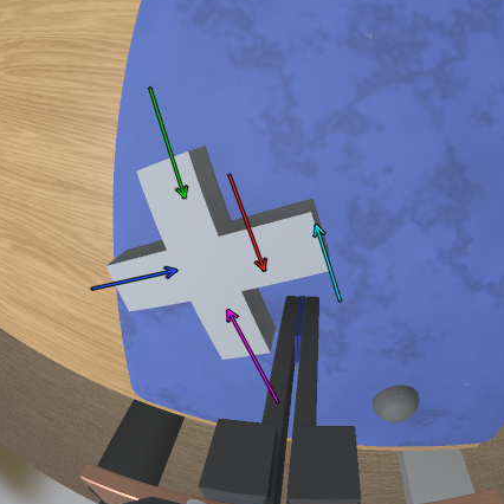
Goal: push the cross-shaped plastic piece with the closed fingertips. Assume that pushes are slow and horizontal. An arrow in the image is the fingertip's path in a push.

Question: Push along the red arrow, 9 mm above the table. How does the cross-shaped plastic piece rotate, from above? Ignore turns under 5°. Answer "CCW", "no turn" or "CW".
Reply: CW

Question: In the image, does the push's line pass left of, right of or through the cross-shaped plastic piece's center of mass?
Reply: Right of it

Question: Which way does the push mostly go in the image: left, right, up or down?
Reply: down

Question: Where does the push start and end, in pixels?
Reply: From (229, 175) to (264, 269)
